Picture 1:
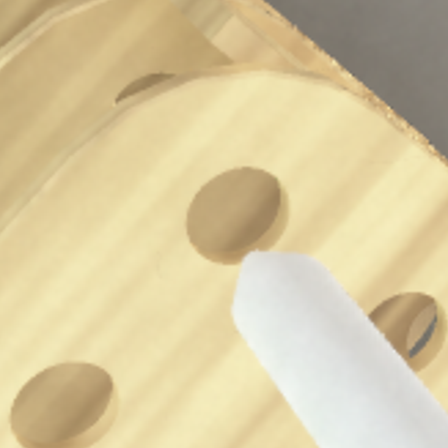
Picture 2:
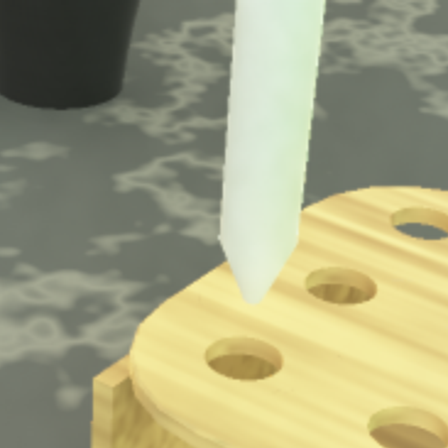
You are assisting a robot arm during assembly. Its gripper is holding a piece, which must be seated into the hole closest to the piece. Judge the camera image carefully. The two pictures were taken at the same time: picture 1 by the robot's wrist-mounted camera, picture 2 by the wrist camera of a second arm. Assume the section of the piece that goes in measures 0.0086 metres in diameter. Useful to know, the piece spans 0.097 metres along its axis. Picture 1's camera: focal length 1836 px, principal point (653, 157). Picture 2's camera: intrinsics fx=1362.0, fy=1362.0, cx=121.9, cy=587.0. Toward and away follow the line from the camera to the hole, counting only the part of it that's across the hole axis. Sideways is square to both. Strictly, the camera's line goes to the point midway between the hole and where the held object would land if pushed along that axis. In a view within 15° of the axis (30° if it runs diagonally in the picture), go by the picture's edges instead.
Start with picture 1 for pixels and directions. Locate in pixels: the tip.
(254, 262)
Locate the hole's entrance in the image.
(238, 216)
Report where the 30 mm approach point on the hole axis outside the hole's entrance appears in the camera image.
(372, 377)
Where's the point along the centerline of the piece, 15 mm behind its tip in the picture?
(314, 341)
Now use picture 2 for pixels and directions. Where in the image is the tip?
(252, 299)
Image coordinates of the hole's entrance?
(243, 358)
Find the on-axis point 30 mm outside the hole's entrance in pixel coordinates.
(271, 116)
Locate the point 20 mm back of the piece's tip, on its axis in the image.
(268, 135)
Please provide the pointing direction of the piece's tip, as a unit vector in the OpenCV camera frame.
[-0.01, 0.71, 0.70]
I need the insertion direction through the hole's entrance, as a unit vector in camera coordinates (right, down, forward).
[-0.04, 0.74, 0.68]
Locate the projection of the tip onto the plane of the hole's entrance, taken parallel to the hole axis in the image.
(244, 366)
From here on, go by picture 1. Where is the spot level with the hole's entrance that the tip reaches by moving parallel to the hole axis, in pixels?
(218, 217)
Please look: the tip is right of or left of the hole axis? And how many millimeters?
1.4 mm left
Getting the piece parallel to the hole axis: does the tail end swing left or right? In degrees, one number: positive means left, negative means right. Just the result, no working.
-1
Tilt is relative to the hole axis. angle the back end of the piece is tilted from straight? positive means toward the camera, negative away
+2°
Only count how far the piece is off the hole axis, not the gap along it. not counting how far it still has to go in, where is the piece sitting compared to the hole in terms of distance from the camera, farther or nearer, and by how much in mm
nearer, 1.2 mm
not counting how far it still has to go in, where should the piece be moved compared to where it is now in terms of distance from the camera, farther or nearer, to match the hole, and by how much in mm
farther, 1.2 mm
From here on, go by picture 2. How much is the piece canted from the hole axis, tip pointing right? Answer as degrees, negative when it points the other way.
1
